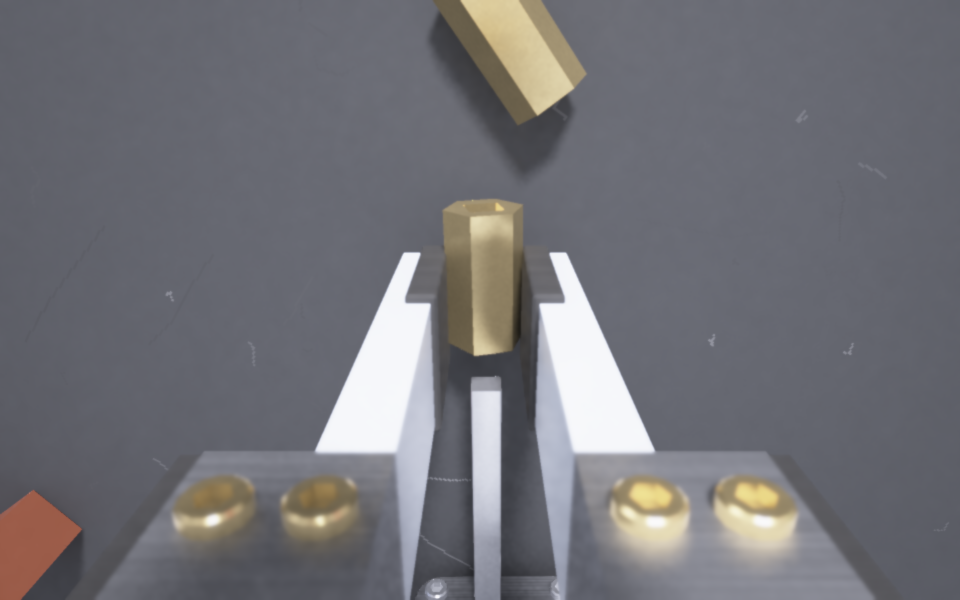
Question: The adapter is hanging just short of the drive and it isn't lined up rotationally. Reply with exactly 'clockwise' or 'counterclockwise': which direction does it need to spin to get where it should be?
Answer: clockwise
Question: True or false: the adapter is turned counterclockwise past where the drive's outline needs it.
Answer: True
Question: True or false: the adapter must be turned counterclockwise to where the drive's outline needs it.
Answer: False
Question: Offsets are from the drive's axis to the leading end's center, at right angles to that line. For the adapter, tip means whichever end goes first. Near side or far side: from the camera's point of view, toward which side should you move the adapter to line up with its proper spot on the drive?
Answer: Near side
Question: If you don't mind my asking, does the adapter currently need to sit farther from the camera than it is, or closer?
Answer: closer
